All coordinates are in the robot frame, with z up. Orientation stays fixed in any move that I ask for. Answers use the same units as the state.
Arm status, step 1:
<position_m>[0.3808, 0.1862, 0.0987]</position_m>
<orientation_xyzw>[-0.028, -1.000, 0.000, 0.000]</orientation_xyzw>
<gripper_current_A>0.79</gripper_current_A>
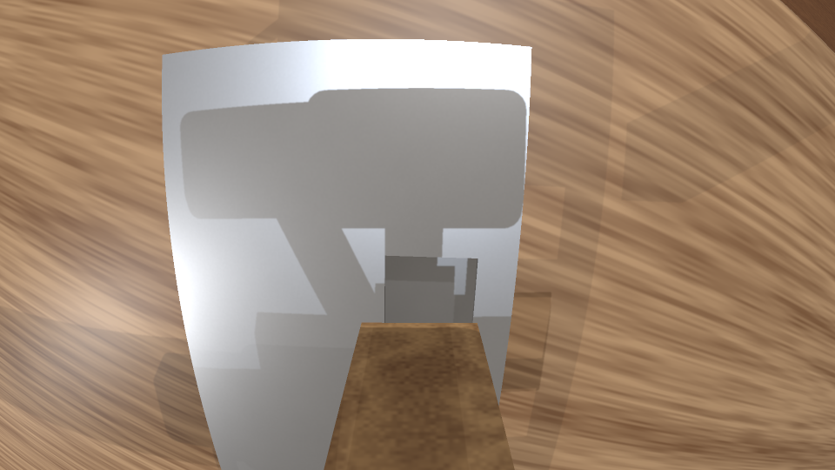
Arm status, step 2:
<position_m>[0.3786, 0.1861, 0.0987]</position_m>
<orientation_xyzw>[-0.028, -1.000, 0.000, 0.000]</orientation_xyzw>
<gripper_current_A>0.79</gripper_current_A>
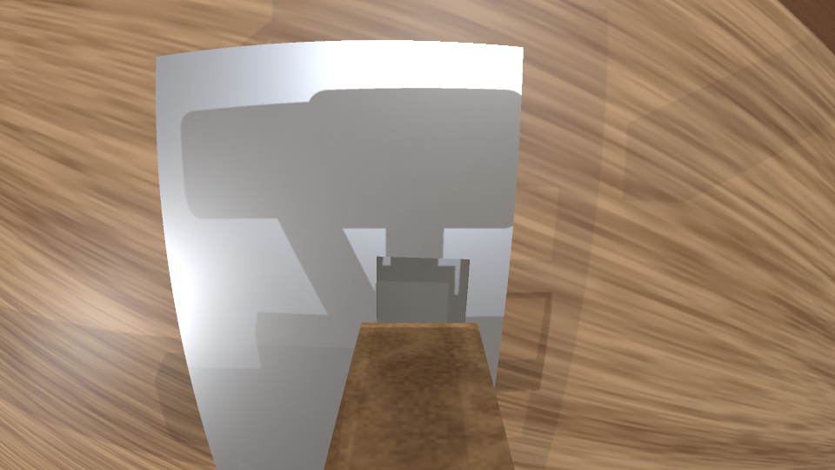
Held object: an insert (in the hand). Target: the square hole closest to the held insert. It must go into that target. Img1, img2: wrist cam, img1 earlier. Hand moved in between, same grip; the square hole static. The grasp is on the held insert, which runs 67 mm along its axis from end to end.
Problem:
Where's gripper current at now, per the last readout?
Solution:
0.79 A
